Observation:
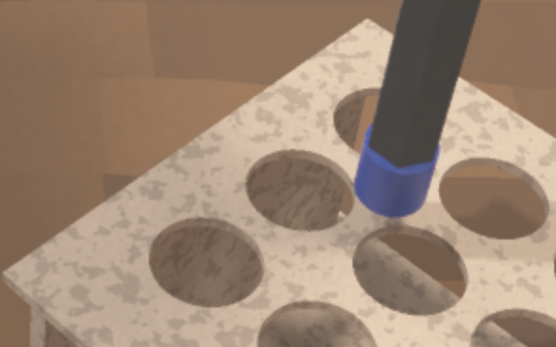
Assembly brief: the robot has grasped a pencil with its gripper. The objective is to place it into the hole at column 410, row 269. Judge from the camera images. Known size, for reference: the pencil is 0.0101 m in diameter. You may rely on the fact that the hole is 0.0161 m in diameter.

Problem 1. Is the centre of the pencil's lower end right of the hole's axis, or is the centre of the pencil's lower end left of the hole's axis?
left

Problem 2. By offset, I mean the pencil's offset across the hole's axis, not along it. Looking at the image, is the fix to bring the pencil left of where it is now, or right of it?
The fix is to bring it right.

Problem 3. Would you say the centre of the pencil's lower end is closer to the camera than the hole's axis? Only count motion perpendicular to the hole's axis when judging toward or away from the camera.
no

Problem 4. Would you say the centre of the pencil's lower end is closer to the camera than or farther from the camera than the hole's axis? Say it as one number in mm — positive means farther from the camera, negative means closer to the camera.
5.9

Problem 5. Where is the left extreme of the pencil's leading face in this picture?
(360, 184)

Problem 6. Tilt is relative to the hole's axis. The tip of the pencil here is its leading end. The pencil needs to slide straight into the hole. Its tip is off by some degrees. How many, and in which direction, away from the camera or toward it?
5 degrees, away from the camera.

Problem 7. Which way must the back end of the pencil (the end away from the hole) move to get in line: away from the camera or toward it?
Away from the camera

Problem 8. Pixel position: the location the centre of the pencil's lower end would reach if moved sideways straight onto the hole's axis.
(420, 233)

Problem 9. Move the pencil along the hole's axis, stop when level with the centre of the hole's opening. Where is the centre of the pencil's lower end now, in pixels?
(379, 228)

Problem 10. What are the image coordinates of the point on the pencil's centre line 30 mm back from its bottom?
(428, 46)

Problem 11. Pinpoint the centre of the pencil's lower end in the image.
(389, 192)

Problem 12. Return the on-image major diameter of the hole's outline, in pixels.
118 px

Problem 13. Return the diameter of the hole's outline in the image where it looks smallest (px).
86 px

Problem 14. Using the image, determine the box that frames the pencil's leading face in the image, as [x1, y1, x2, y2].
[359, 169, 418, 216]

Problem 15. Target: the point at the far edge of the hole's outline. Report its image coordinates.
(420, 228)

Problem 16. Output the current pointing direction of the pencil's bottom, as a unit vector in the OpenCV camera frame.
[-0.03, 0.66, 0.75]

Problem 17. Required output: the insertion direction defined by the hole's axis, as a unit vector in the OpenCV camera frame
[-0.06, 0.73, 0.69]

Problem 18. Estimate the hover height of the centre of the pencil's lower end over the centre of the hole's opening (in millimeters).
7.5 mm
